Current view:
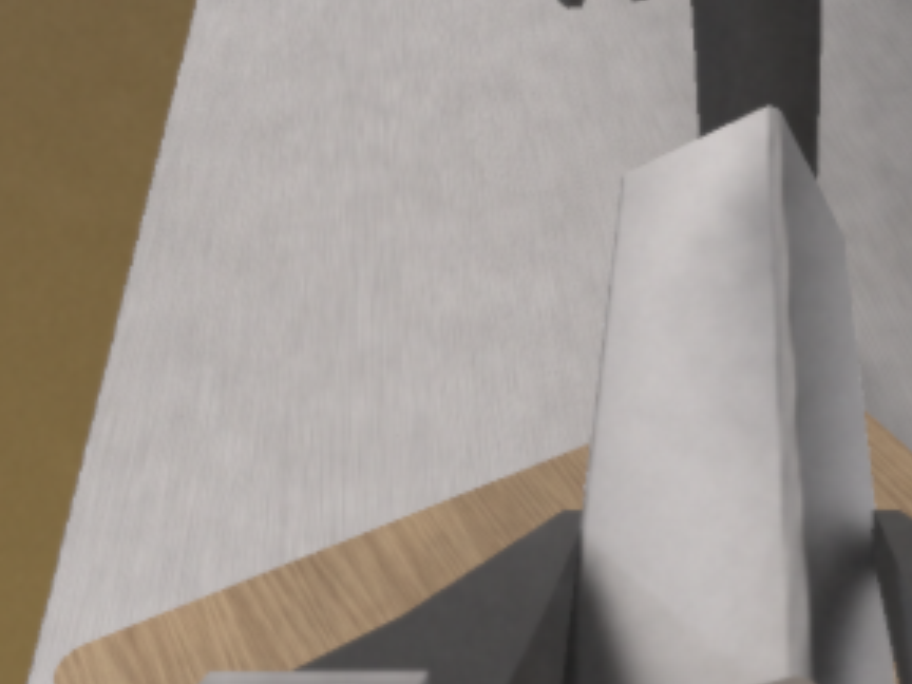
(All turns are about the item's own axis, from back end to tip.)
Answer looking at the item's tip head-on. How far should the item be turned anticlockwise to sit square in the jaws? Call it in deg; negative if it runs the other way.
27

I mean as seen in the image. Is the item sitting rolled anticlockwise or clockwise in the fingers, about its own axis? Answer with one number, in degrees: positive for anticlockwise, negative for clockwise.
27

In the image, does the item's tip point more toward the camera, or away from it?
Away

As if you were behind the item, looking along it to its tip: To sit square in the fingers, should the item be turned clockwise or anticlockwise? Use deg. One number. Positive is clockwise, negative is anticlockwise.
27
